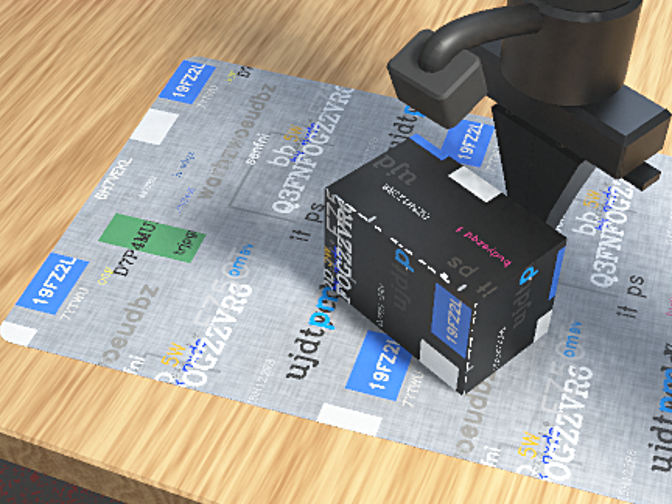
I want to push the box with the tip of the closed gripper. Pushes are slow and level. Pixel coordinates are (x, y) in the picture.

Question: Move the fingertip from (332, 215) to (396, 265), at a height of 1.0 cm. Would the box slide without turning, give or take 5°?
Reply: Yes
